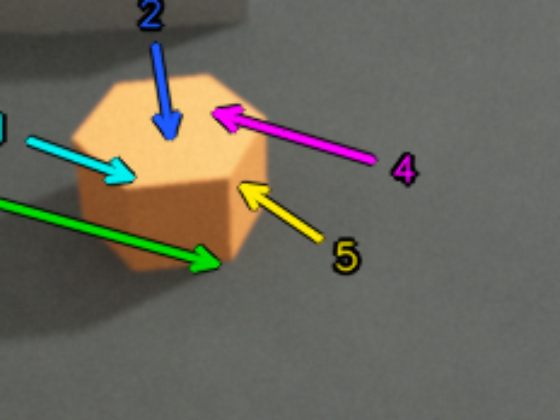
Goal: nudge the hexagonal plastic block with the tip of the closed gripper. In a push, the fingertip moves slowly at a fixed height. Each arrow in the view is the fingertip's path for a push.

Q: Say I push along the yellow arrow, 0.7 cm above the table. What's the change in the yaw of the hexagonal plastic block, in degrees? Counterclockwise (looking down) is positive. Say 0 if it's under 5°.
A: 23

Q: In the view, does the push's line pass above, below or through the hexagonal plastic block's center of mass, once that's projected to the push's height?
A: Above it

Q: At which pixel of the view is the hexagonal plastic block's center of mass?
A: (172, 170)

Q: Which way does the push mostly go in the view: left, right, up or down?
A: left

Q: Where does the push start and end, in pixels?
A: From (319, 238) to (243, 187)
